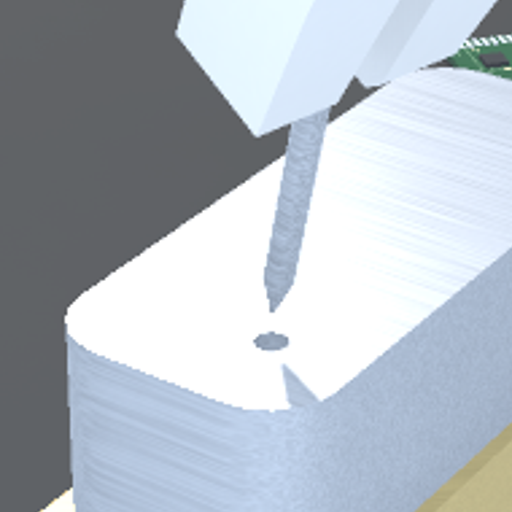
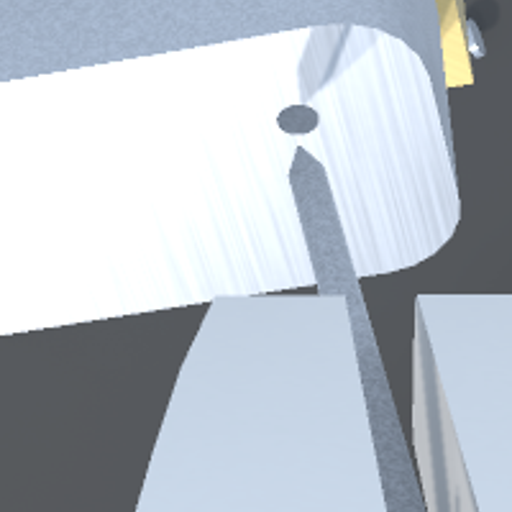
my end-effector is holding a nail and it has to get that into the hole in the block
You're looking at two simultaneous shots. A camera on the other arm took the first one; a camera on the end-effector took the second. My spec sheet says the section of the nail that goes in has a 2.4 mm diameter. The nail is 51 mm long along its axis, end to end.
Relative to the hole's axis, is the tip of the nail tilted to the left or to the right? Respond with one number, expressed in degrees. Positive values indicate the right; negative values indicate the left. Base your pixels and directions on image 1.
-7
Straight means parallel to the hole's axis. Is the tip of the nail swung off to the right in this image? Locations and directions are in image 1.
No.
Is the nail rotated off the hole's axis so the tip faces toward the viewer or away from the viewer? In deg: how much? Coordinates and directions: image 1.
15° away
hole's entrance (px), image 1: (271, 341)
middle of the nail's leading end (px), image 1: (272, 311)
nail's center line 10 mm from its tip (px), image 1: (291, 215)
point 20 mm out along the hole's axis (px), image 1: (278, 97)
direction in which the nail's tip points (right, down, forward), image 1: [-0.09, 0.55, 0.83]
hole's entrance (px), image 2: (298, 119)
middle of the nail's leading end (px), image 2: (299, 147)
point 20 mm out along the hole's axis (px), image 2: (309, 354)
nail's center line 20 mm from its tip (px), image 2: (346, 315)
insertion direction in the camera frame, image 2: [0.01, -0.70, 0.72]
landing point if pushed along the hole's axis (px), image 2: (298, 119)
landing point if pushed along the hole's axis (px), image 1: (271, 341)
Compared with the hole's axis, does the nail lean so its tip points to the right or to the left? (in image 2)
left
